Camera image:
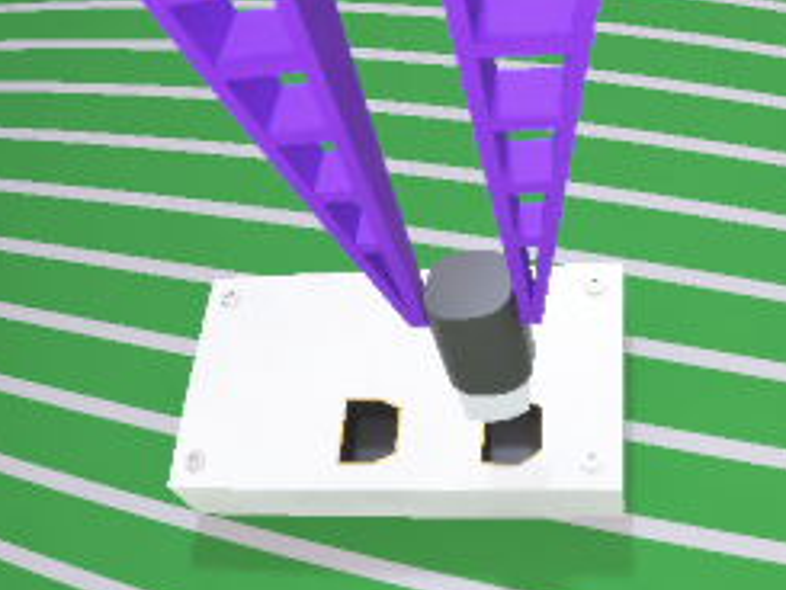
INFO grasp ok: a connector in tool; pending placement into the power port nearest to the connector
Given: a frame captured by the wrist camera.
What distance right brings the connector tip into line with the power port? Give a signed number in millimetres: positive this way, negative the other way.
-0.2

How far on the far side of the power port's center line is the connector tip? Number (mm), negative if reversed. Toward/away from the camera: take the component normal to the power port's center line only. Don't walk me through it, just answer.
0.1

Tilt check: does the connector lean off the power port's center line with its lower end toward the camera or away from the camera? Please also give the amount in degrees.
toward, 8.6°

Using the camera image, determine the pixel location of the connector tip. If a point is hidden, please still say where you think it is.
(501, 390)

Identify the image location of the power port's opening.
(512, 429)

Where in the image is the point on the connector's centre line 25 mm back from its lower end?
(471, 295)

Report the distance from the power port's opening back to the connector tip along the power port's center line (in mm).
15.4 mm

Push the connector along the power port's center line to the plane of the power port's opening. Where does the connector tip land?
(513, 428)

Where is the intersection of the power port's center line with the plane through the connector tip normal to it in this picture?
(500, 391)
